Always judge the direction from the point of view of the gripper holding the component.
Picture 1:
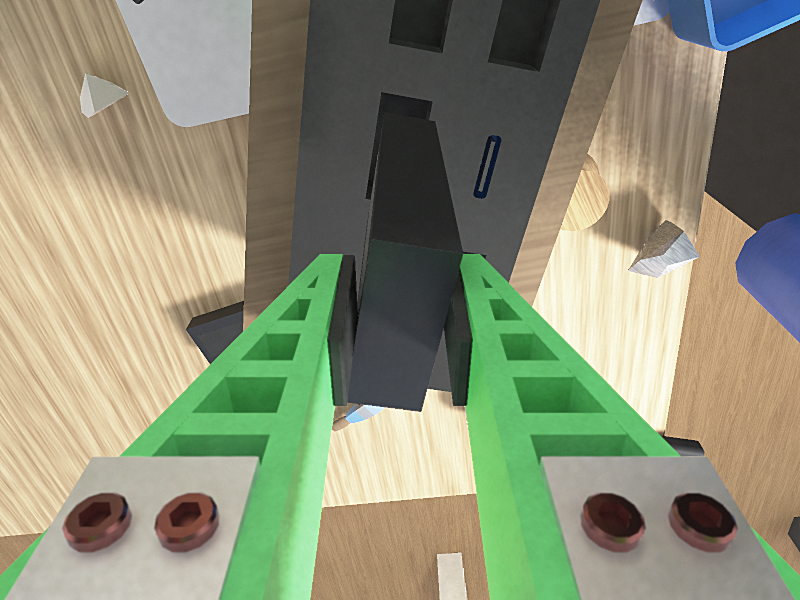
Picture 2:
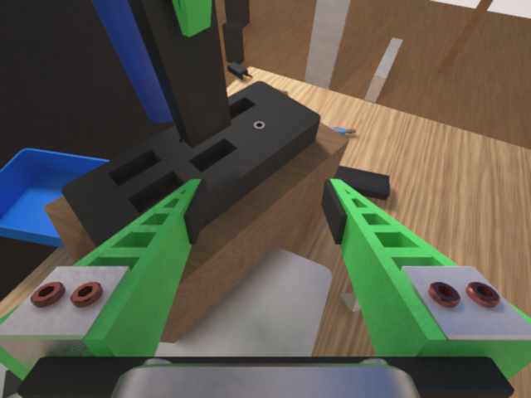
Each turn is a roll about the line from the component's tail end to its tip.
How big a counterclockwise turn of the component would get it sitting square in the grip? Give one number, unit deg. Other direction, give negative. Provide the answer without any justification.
10

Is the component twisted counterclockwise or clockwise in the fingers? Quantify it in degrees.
Clockwise, 10°
